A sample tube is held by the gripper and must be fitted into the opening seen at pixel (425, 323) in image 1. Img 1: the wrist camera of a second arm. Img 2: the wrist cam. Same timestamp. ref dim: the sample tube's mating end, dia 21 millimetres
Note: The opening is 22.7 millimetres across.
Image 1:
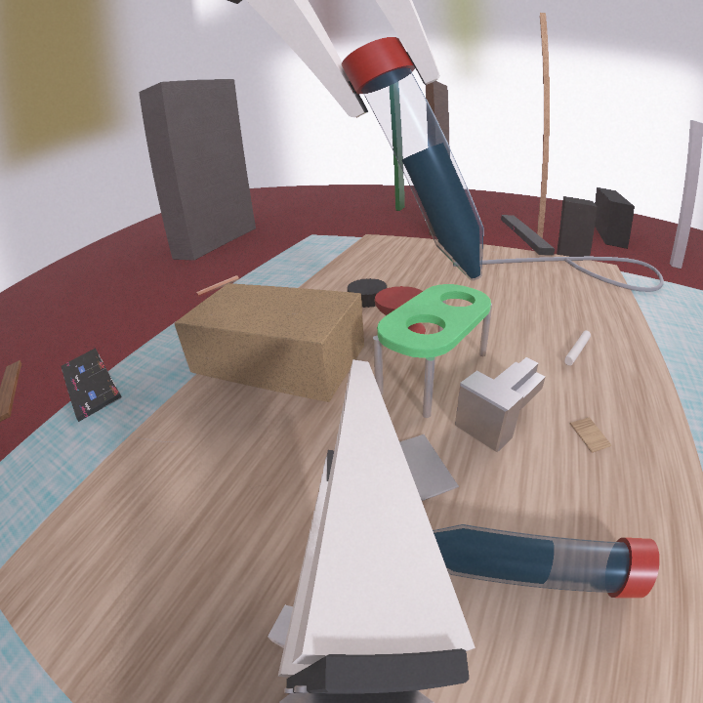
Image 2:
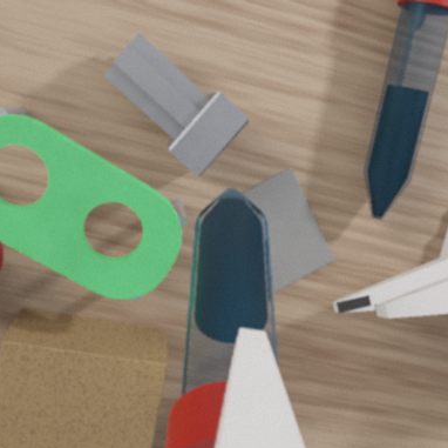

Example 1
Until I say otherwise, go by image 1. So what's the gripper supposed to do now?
Tilt the sample tube's back end 23° to the right and 5° toward the viewer, pivoting on its leading end. Move the sample tube 23 mm to the left and 38 mm away from the viewer. Then guide it straight in.
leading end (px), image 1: (475, 277)
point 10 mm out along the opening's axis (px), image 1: (426, 307)
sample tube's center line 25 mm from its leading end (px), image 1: (454, 222)
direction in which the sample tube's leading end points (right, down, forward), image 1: [0.44, 0.83, 0.34]
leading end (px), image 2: (231, 194)
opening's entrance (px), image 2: (113, 231)
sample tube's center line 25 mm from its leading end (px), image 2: (231, 242)
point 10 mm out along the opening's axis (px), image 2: (111, 237)
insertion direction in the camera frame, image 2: [-0.12, -0.27, 0.95]
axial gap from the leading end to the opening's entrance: 45 mm
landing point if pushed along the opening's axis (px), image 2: (217, 177)
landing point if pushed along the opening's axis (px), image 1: (467, 366)

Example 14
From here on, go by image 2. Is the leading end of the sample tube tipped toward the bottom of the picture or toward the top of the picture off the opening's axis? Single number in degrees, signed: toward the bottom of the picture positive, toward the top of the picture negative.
-23

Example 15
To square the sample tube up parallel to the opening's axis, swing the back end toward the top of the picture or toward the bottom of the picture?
up
